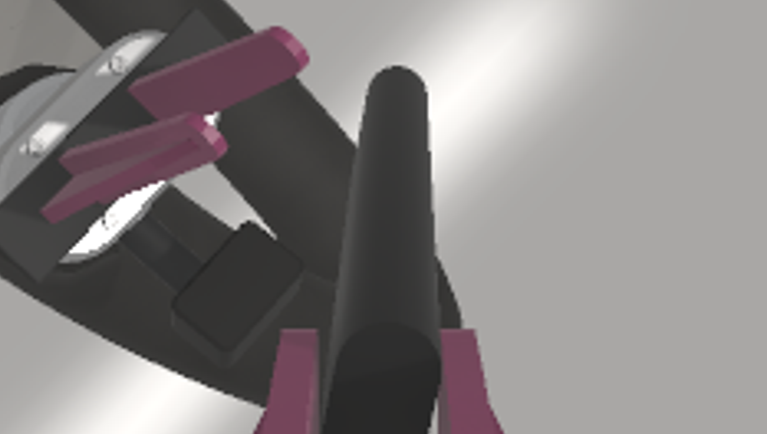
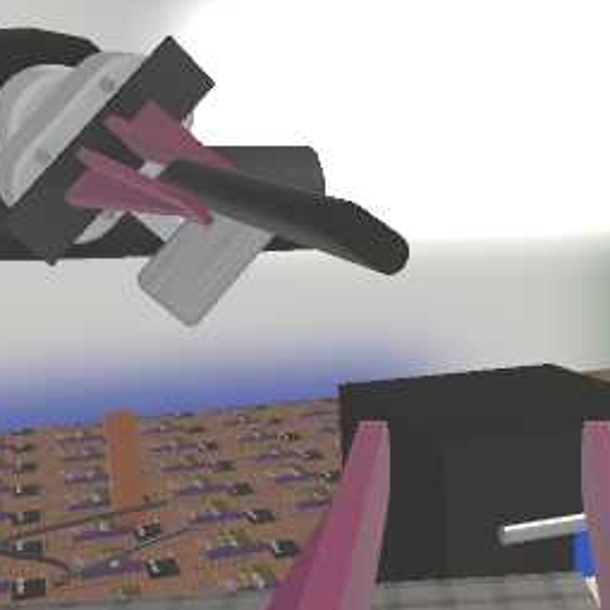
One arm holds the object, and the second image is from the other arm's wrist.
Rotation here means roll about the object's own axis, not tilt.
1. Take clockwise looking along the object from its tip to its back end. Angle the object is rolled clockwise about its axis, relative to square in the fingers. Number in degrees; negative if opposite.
-11

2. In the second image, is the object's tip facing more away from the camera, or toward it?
toward
